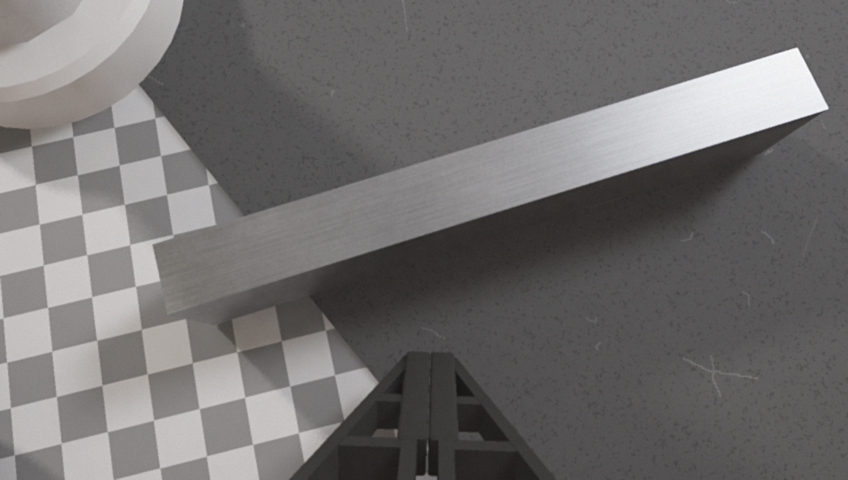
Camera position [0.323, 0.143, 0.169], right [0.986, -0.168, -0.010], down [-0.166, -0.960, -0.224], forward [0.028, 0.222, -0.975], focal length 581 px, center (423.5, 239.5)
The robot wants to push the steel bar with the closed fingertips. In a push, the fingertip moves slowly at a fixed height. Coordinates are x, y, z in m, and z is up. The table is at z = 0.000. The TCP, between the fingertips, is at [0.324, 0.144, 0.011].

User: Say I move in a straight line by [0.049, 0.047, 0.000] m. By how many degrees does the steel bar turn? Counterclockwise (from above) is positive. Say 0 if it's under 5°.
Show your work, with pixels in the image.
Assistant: The push goes from [429, 367] to [572, 170].
In the image, it goes mostly up.
The center of mass is at [491, 193]. Projected to the push's height, it's at [489, 197].
The push's line passes right of the center of mass.
Pushing up, right of the center of mass, turns it counterclockwise.
Answer: 8
